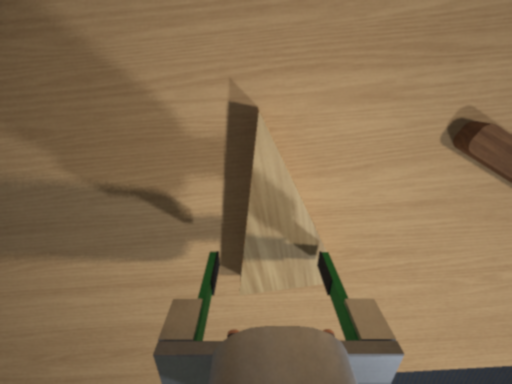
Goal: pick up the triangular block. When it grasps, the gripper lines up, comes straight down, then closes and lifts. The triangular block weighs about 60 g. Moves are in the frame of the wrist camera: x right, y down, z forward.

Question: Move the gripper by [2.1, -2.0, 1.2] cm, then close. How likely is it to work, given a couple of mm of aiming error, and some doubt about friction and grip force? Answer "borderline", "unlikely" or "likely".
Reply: unlikely

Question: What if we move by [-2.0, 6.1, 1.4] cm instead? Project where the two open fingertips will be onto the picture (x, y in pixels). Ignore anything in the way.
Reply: [195, 337] and [285, 337]
